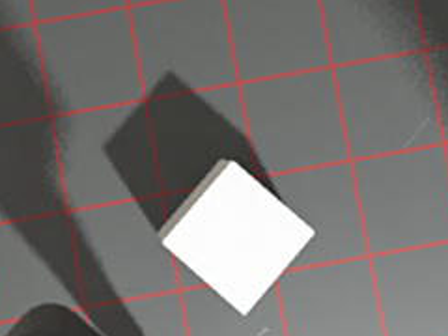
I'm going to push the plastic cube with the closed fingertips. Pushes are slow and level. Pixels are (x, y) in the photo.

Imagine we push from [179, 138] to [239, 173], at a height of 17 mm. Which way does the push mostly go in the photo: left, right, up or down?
right

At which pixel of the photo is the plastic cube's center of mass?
[232, 232]

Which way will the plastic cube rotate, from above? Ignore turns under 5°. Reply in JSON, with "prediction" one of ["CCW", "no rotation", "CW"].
{"prediction": "CW"}
